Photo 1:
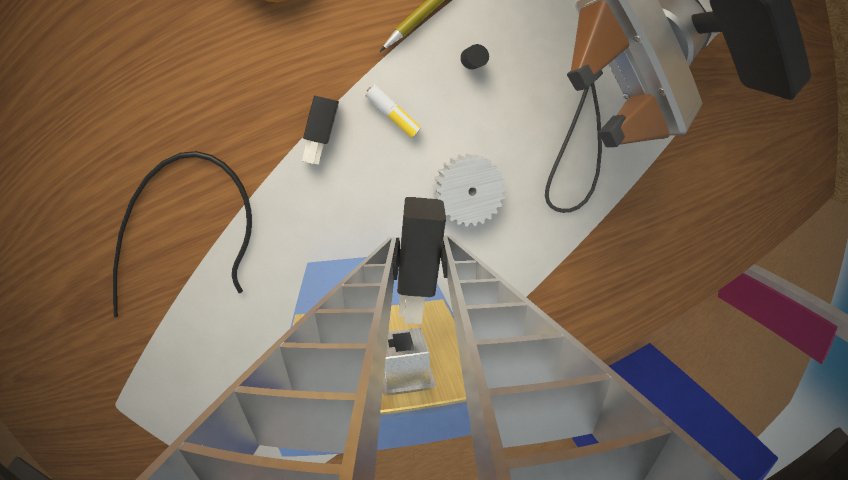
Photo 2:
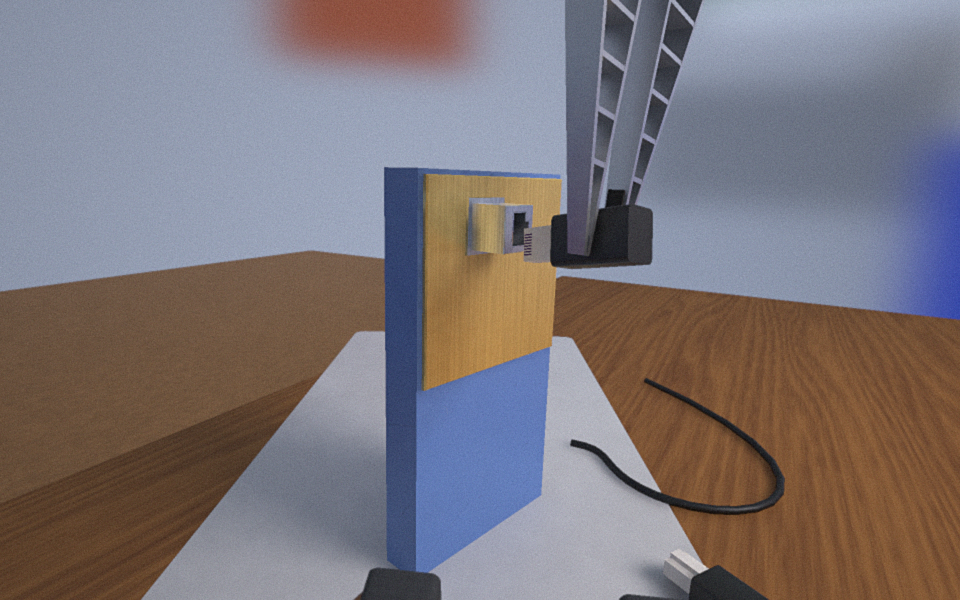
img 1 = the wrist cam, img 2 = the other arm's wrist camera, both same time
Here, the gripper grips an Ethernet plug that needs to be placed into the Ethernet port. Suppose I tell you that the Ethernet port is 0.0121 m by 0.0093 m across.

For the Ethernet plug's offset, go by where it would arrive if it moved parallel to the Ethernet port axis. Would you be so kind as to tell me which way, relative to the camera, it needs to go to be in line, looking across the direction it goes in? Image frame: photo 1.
Toward the camera
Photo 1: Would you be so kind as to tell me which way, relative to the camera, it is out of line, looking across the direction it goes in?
Away from the camera
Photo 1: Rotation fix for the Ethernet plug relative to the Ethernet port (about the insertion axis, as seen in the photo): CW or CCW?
CCW
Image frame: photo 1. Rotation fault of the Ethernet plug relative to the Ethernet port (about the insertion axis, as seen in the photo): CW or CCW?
CW
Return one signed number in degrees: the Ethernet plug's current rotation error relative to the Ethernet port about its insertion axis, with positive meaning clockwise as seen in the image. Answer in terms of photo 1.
9.9
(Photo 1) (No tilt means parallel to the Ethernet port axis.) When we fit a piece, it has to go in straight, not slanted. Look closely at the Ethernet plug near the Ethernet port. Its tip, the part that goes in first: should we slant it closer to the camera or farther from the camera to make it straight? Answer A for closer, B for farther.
A
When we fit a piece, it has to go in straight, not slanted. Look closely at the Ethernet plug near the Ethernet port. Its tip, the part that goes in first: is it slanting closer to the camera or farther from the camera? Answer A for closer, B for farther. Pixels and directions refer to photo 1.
B
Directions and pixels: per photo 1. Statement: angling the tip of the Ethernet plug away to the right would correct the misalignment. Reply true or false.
true
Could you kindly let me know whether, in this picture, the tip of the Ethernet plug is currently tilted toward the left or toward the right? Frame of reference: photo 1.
The tip is tilted toward the left.
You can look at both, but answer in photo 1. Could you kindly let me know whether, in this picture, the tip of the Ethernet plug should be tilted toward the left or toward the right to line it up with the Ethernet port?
The tip should be tilted toward the right.
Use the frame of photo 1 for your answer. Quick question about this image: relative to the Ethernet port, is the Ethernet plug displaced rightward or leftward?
It's displaced rightward.
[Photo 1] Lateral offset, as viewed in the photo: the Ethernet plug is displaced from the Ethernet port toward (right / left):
Right
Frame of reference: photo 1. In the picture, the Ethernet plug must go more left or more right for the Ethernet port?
More left
